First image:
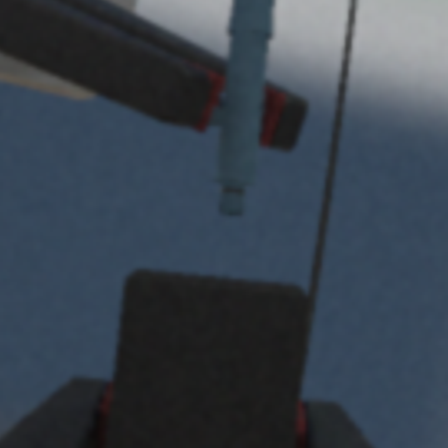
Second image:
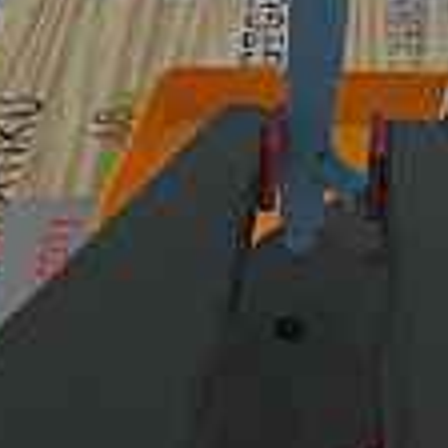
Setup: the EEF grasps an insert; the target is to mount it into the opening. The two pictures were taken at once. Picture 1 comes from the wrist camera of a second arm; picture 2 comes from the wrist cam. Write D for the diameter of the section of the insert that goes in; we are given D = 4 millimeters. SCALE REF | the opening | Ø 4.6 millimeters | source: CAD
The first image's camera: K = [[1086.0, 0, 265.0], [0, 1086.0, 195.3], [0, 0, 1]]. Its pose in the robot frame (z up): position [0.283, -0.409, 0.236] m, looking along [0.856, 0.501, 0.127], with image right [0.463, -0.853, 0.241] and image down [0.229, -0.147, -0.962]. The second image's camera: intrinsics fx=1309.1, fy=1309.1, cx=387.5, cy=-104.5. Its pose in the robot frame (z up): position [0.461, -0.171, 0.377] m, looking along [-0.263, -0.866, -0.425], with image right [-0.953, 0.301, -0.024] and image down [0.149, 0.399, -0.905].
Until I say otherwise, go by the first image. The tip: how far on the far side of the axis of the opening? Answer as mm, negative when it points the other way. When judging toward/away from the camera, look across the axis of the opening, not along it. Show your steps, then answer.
The first image: tip at (231, 214), opening at (199, 277)
The second image: tip at (299, 241), opening at (290, 329)
Let g be the gap along the axis, d the offset away from the first image's camera, and s the offset to the right in the first image
s ≈ 4.1 mm
In the first image it looks 10.7 mm out along the axis: 1.0 g - 0.02 d = 10.7
In the second image it looks 0.2 mm across the axis (right is positive): -0.65 d - 0.76 s = 0.2
Solving: g = 10.6 mm, d = -5.1 mm
Final answer: -5.1
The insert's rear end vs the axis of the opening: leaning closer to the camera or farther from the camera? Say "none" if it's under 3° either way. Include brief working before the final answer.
Tip at (231, 214)
30 mm back along its center line: (250, 34)
If it were straight, that would be at (249, 34)
The difference has a component of 0.0 px farther from the camera
At about 1.51 px/mm, that's 0.0 / 1.51 = 0.0 mm
Its rear end leans asin(0.0 / 30) = 0° that way
Final answer: none
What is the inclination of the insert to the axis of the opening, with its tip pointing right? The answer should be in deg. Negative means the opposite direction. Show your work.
Tip at (231, 214)
30 mm back along its center line: (250, 34)
If it were straight, that would be at (249, 34)
The difference has a component of 0.2 px right
At about 6.06 px/mm, that's 0.2 / 6.06 = 0.0 mm
Its rear end leans asin(0.0 / 30) = 0° that way
Final answer: 0
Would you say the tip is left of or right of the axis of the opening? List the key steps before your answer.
Tip at (231, 214), opening at (199, 277)
Gap along the axis ≈ 10.6 mm
Pushed straight in, it lands at (224, 279)
Its miss has a component of 24.8 px right
Scale that way ≈ 6.12 px/mm
Offset = 24.8 / 6.12 = 4.1 mm
Final answer: right
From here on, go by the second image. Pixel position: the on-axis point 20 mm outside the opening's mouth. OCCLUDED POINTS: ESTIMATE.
(299, 224)
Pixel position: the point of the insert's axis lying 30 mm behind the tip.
(313, 72)
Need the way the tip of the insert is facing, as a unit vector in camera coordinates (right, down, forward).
[-0.10, 0.86, 0.49]
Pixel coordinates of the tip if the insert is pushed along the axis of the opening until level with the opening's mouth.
(294, 294)
